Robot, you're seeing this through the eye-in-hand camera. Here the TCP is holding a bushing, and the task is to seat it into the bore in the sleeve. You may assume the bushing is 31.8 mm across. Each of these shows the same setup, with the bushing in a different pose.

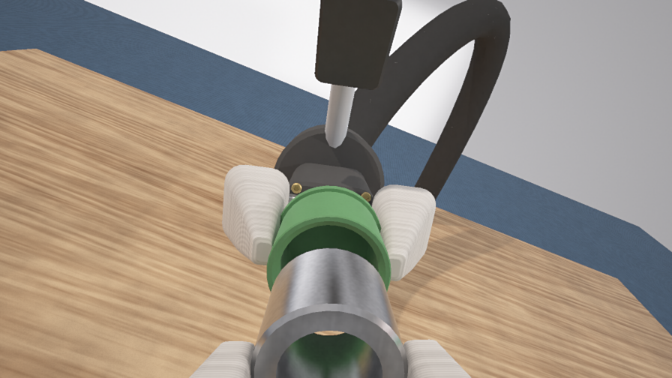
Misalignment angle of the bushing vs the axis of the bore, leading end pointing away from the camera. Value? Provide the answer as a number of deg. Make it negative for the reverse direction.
0.0

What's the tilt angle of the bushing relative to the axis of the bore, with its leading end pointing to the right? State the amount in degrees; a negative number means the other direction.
0.0

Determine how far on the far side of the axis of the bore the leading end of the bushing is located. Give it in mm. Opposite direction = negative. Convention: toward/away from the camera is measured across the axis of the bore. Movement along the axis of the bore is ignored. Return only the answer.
0.0

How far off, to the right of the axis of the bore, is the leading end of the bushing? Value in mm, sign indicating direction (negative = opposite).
0.0

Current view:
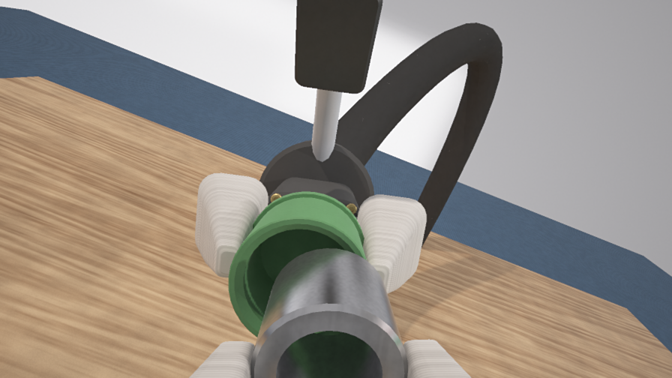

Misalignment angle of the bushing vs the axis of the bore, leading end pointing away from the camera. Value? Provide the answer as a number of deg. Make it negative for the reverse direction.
-4.9

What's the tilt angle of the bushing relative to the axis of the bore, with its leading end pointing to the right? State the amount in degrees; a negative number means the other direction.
-0.5

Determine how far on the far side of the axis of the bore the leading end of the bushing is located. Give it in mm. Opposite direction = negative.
2.9

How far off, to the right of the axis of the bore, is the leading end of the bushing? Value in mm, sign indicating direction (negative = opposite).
8.3

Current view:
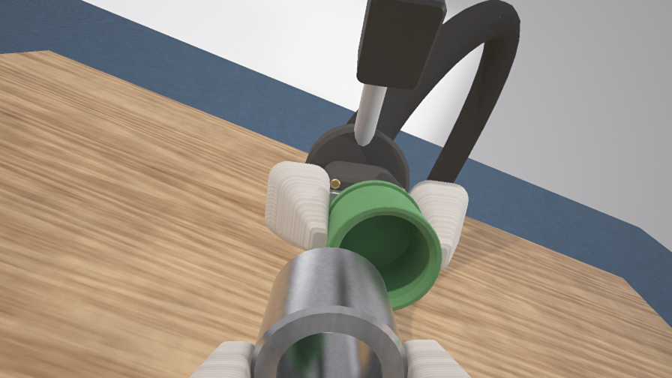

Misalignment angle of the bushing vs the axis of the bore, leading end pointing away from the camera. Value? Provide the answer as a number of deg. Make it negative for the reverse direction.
-1.6

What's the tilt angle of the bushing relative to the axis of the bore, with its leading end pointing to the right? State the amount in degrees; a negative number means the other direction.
0.3

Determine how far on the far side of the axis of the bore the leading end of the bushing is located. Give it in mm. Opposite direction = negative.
-3.5

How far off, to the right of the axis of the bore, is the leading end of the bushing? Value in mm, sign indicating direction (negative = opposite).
-18.6
